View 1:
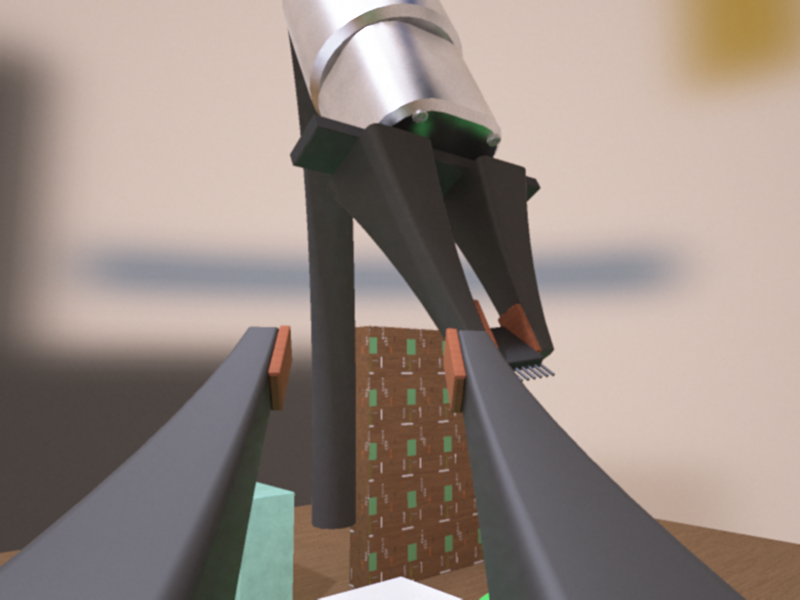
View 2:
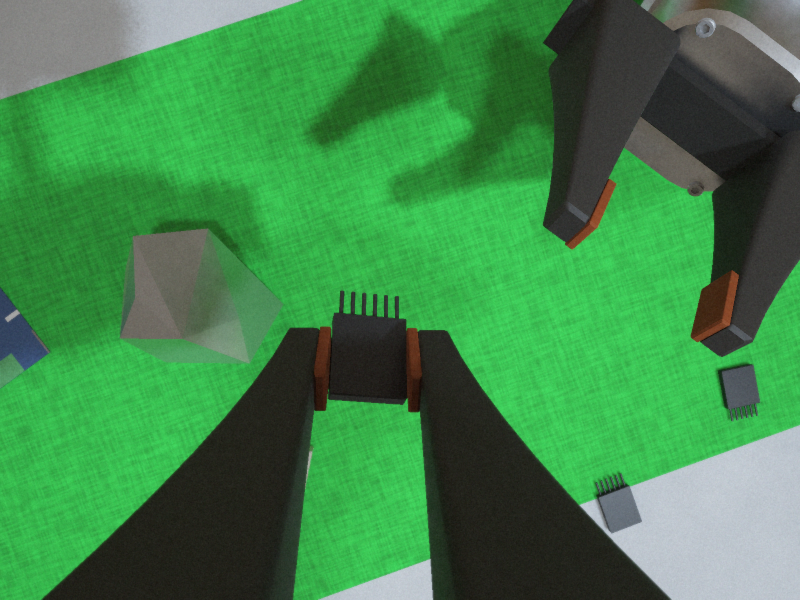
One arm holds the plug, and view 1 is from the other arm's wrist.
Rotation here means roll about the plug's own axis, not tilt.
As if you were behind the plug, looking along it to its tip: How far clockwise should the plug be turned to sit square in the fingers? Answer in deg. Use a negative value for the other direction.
-9
